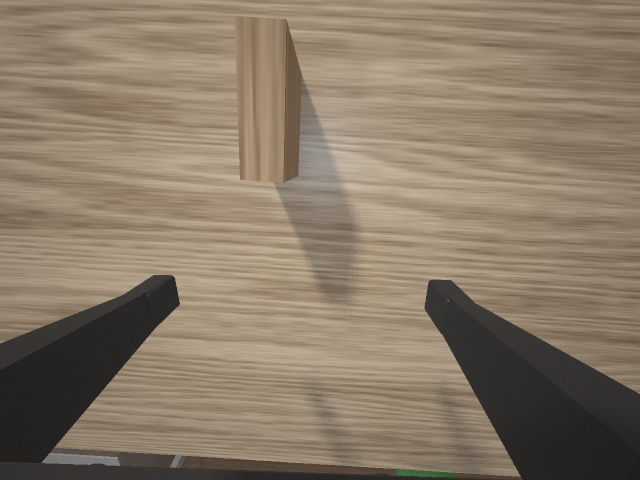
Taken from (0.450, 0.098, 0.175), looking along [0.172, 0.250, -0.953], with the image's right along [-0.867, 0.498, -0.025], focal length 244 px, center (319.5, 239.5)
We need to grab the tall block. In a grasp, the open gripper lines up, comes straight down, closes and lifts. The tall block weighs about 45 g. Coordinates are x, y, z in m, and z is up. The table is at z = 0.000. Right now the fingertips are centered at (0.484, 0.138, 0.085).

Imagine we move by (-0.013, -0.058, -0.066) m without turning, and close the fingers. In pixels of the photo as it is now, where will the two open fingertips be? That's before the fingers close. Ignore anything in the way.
(195, 152) and (365, 153)

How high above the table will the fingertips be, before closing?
0.019 m

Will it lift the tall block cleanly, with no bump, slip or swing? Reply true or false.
true

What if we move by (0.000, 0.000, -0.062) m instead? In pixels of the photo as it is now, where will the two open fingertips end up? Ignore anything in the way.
(232, 243) and (388, 245)

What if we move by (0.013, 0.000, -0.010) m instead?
(168, 292) and (389, 296)

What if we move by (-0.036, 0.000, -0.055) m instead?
(275, 219) and (446, 221)

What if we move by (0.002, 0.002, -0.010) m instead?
(190, 285) and (414, 289)

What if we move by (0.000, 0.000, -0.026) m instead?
(207, 265) and (406, 268)

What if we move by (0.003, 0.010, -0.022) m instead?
(211, 287) and (410, 290)

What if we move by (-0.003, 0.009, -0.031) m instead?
(225, 273) and (415, 276)
